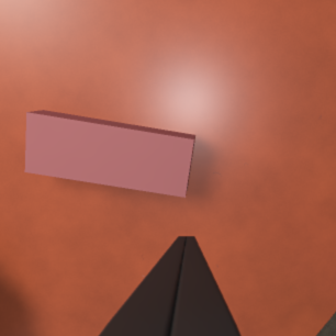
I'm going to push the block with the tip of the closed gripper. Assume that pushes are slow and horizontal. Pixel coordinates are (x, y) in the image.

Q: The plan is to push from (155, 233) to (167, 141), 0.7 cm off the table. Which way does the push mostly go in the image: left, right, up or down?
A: up

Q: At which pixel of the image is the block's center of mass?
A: (113, 152)

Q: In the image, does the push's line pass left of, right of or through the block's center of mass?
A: Right of it

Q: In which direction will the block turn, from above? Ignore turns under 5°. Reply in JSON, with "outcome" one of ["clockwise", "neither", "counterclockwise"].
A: {"outcome": "counterclockwise"}
